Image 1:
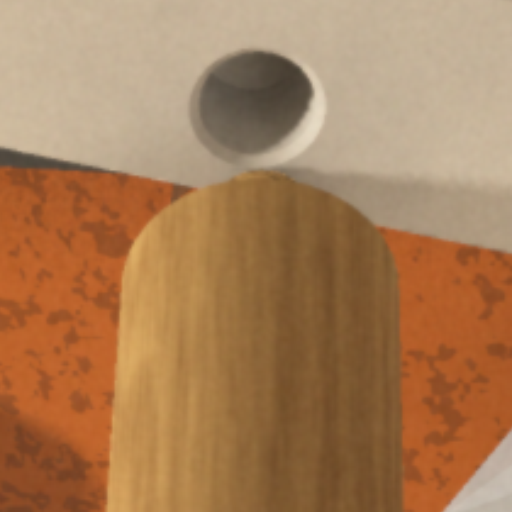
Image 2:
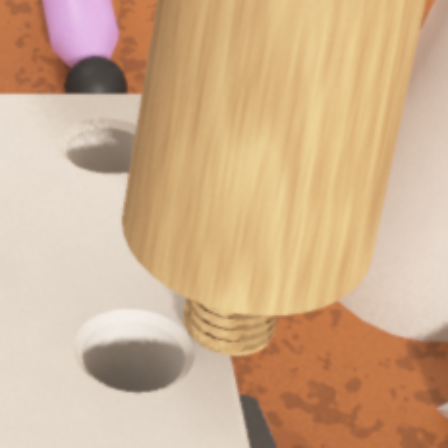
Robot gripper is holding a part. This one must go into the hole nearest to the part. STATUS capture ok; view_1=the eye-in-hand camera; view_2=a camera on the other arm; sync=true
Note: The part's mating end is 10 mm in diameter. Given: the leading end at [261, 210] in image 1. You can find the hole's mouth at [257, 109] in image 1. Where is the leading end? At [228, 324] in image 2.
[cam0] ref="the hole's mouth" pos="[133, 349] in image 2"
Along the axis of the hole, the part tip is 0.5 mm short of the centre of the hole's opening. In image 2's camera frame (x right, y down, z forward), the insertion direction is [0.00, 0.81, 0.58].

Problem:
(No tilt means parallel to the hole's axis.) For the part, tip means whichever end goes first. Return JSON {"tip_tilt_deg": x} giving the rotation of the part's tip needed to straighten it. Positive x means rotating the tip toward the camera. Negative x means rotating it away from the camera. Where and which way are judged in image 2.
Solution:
{"tip_tilt_deg": 2}

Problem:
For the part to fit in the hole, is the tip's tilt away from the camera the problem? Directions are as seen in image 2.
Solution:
Yes

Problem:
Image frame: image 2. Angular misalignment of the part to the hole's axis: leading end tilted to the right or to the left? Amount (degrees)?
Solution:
1 deg left

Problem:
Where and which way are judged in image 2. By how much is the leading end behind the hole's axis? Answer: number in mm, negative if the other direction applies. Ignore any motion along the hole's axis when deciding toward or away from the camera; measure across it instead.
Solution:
5.3

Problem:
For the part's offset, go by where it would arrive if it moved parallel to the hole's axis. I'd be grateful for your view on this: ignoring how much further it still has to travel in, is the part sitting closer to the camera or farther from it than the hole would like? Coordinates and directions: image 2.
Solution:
farther

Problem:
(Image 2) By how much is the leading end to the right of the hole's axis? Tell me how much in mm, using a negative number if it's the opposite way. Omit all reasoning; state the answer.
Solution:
9.5

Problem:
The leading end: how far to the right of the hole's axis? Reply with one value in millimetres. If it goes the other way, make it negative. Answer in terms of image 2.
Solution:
9.5
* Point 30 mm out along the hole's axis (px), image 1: [266, 304]
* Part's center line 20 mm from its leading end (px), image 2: [255, 179]
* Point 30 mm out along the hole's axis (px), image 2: [155, 112]
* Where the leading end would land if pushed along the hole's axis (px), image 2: [227, 328]
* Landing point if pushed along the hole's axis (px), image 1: [261, 207]
